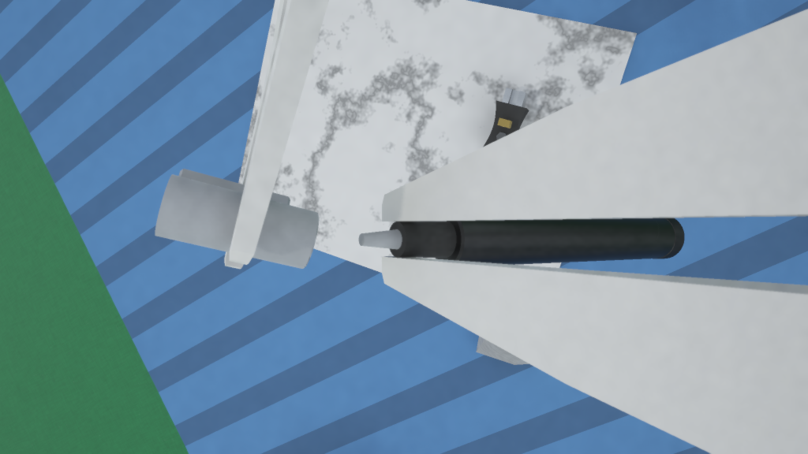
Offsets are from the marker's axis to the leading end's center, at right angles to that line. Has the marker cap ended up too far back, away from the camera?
Yes
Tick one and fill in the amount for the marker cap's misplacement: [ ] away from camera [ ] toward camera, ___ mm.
Away from camera, 2.5 mm
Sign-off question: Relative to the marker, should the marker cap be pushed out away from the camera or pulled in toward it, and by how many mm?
In toward the camera, 2.5 mm
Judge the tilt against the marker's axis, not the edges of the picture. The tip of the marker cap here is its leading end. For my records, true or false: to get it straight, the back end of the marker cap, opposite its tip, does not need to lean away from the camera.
True
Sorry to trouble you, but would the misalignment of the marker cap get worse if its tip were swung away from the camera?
No
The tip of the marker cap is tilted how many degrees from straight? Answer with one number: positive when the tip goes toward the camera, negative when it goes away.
+12°
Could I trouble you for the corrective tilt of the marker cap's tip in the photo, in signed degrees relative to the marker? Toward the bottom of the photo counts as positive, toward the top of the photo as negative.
-14°
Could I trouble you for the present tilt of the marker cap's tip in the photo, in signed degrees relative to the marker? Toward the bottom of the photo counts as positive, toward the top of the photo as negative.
+14°
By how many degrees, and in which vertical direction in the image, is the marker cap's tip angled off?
14° down
